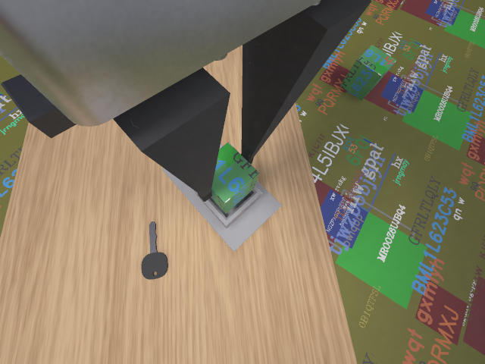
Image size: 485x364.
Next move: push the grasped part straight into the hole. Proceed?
Yes. It's lined up and straight, so guide it straight in.
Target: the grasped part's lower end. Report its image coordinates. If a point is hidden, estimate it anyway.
(227, 187)
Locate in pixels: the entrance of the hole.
(228, 190)
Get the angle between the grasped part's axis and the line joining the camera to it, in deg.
17°
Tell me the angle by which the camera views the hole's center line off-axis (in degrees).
16°
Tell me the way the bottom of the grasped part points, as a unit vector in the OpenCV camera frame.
[-0.05, 0.32, 0.95]
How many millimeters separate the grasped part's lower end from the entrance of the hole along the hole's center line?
Unclear at this size: about 0 to 19 mm. A closer look would settle it.
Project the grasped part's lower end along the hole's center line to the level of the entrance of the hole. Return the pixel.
(227, 190)
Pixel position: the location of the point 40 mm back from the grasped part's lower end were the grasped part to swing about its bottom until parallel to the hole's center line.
(226, 171)
